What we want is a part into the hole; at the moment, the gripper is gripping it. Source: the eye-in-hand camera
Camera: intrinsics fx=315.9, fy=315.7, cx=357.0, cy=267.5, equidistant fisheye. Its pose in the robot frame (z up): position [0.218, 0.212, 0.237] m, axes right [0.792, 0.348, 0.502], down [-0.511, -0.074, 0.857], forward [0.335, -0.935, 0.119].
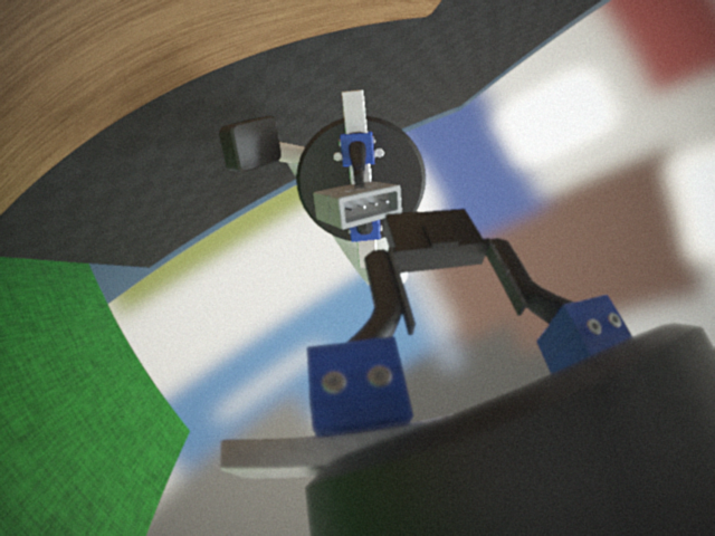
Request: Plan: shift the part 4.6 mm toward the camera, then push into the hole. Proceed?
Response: Not yet. That move goes the wrong way. Tilt the part's rear end 31° up in the image and 16° away from the camera, pivoting on its leading end. Turn it 4° clockwise, as seen from its rear end. Shift the part 4.6 mm away from the camera. Then guide it straight in.

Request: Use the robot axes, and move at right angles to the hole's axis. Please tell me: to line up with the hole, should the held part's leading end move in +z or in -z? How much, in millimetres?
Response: +z, 2.3 mm

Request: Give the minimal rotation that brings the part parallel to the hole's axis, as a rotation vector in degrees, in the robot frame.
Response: [-17, 14, -27]

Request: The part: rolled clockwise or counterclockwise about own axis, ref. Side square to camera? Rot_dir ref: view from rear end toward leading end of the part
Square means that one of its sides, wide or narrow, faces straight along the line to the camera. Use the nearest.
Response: Clockwise

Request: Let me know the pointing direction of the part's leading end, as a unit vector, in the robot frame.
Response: [0.49, -0.63, -0.61]
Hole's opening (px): (372, 206)
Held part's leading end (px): (425, 220)
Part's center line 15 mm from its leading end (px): (440, 252)
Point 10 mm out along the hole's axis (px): (387, 209)
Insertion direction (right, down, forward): [-0.54, -0.30, 0.78]
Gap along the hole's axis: 35.2 mm
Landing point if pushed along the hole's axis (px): (363, 204)
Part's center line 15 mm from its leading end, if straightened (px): (461, 230)
